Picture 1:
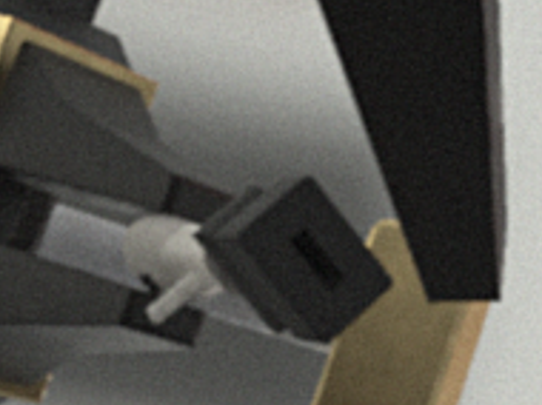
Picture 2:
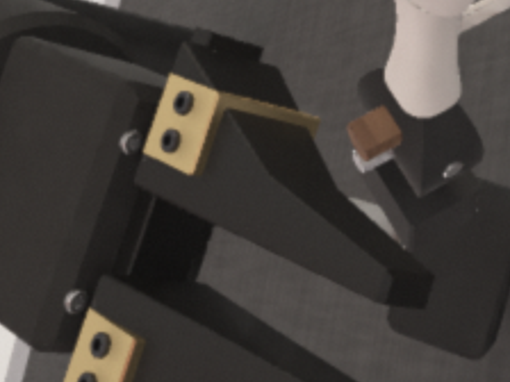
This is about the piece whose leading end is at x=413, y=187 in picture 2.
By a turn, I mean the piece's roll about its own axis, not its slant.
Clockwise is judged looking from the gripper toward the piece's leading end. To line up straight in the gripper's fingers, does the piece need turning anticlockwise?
no
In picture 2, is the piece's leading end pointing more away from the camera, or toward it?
away
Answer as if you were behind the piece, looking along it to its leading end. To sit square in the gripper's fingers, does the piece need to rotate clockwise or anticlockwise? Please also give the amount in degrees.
31 deg clockwise
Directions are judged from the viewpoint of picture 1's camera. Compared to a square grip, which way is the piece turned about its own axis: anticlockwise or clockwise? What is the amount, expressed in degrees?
31 deg clockwise
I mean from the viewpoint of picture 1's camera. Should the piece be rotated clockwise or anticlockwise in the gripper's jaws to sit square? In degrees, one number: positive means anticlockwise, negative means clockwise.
31
